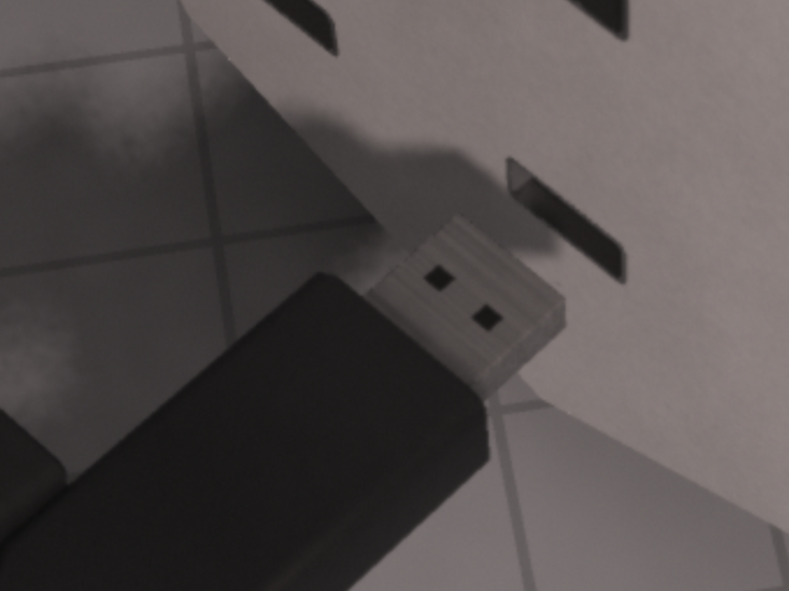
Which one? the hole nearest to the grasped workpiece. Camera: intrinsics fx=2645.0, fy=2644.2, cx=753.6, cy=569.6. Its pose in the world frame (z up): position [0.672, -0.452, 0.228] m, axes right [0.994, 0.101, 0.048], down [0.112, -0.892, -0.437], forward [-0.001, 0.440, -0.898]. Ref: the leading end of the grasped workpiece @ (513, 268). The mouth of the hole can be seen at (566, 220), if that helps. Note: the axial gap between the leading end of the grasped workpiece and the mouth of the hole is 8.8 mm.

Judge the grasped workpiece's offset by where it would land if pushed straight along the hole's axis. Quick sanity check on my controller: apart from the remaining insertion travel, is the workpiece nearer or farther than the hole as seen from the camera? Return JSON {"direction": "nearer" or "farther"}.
{"direction": "nearer"}
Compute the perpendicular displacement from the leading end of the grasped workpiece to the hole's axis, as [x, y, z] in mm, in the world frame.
[-2.1, 1.5, -5.3]
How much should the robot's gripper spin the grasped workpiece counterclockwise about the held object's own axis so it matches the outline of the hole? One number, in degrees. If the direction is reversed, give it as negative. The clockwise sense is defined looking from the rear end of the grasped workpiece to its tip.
0.6
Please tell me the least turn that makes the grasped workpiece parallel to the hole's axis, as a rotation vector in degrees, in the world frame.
[0, 0, 0]
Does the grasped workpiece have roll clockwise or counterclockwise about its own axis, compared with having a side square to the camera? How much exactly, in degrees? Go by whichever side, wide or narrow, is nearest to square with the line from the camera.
24.3° counterclockwise
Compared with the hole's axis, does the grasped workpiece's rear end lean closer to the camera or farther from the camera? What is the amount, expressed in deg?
0.0°
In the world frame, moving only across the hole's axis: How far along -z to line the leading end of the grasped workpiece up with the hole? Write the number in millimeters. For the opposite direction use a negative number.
5
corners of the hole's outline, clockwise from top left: (510, 159), (621, 247), (621, 281), (512, 194)
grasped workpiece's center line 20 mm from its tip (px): (335, 427)
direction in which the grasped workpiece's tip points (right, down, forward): [0.66, -0.66, 0.36]
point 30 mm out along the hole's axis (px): (307, 450)
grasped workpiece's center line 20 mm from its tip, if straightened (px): (335, 427)
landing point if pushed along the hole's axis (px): (588, 202)
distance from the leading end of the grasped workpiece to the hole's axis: 6 mm
